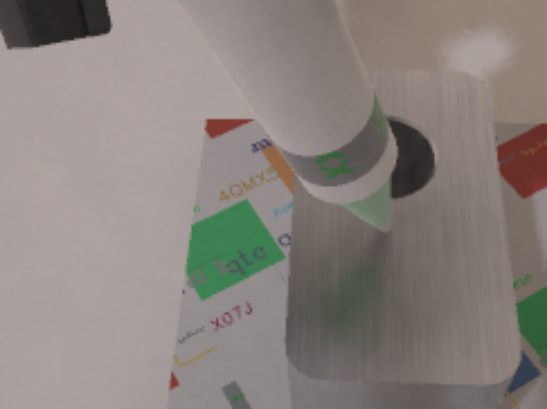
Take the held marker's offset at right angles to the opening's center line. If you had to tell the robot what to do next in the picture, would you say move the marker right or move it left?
I'd say move it left.
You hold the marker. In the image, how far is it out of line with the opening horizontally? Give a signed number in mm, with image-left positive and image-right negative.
-1.4 mm
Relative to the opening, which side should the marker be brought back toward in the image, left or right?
Left
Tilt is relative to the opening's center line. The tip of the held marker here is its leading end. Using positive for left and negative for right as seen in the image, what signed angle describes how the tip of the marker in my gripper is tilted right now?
-15°
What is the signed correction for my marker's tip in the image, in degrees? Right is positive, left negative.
-15°
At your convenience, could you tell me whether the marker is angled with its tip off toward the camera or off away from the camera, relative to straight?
Away
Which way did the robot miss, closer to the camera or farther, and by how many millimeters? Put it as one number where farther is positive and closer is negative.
-14.3 mm
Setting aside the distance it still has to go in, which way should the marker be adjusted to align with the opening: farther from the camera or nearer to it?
Farther
